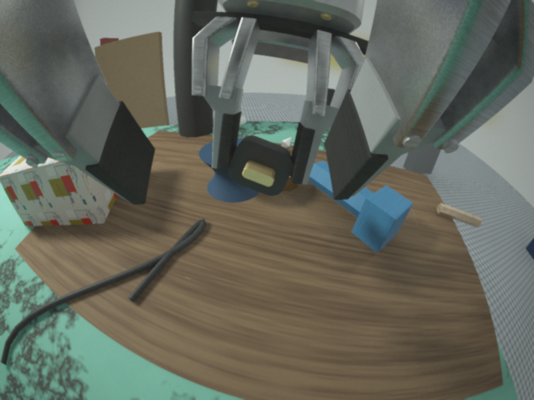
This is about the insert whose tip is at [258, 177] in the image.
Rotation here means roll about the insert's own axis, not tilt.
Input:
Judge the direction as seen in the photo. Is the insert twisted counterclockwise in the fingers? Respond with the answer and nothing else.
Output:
No
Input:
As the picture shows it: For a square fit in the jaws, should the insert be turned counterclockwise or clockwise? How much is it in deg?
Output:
Counterclockwise, 11.6 degrees
